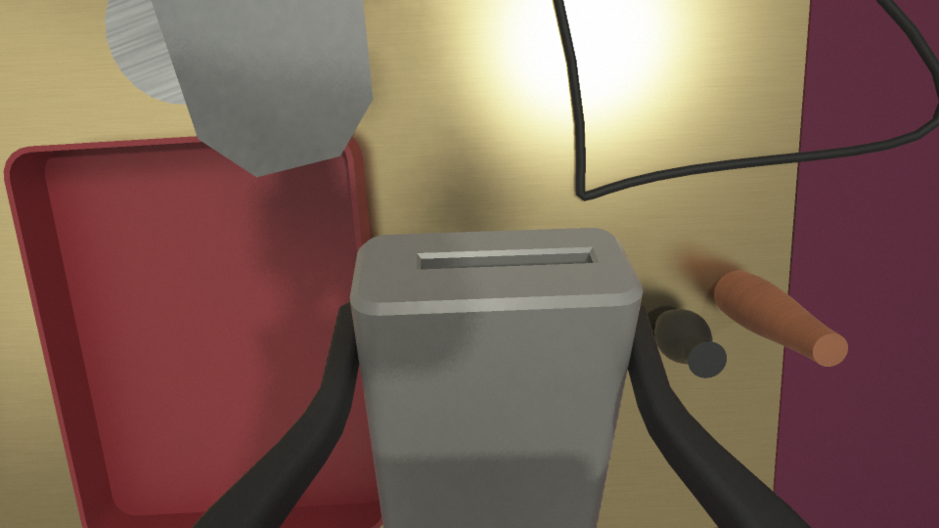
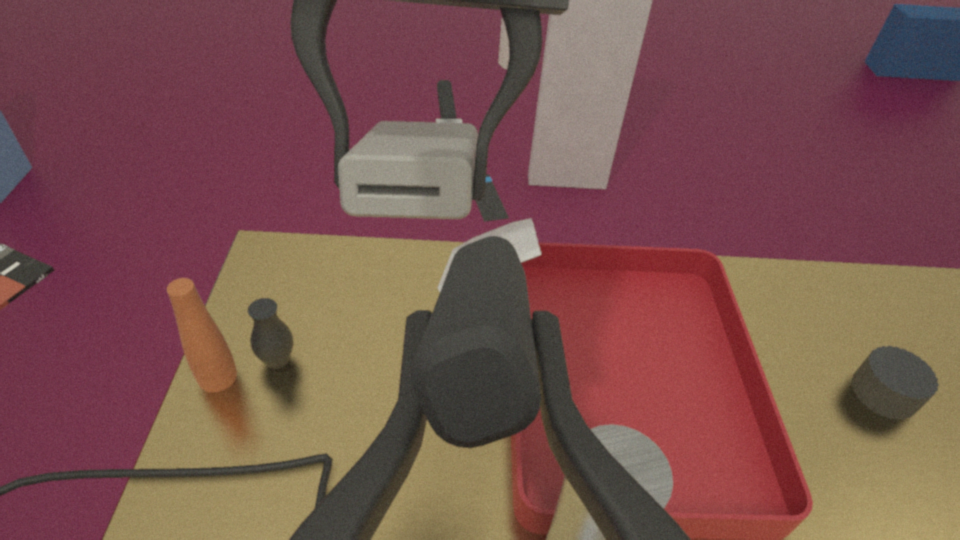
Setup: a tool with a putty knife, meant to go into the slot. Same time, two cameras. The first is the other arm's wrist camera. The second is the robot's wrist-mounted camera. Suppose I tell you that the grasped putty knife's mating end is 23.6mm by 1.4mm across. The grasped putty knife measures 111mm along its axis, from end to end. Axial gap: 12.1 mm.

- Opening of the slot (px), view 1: (506, 257)
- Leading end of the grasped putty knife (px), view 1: (298, 165)
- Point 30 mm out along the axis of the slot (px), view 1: (514, 48)
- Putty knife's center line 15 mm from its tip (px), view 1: (277, 66)
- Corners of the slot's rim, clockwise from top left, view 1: (421, 255), (589, 249), (594, 260), (420, 266)
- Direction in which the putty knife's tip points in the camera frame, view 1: [-0.02, 0.72, 0.69]
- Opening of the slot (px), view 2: (398, 191)
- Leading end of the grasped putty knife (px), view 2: (493, 231)
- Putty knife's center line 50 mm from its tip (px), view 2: (488, 272)
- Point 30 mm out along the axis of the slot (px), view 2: (380, 223)
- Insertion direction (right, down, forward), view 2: [0.03, -0.39, 0.92]
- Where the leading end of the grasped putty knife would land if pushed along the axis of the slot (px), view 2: (493, 218)
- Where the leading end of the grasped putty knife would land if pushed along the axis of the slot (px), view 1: (311, 236)

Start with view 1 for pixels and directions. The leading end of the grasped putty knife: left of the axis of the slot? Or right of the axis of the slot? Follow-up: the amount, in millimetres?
Left, 28.9 mm

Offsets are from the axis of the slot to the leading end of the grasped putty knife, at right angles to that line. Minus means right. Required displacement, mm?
-28.9 mm

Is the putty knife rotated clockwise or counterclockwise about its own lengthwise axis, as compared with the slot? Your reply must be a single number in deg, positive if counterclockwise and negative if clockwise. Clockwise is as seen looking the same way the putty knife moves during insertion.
24

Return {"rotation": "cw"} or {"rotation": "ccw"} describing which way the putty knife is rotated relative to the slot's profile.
{"rotation": "ccw"}

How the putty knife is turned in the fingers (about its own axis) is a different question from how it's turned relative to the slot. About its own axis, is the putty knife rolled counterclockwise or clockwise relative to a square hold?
Counterclockwise

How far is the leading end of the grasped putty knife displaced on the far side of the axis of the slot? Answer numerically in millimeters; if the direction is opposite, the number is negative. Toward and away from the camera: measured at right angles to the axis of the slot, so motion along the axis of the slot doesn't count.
9.7

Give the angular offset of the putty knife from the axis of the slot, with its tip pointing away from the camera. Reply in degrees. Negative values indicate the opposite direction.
10

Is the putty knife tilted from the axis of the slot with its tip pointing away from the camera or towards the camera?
Away

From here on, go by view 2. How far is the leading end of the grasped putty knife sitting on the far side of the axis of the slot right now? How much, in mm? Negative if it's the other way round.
0.1
